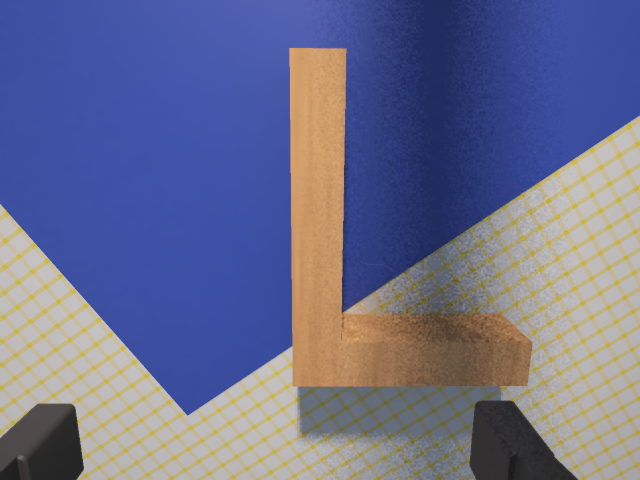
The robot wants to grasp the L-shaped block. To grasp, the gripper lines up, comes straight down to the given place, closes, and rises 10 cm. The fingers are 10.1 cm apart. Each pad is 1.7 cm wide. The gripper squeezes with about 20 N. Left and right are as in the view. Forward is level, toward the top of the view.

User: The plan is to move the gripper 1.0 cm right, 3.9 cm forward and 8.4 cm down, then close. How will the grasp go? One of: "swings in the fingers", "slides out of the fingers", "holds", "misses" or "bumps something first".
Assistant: holds
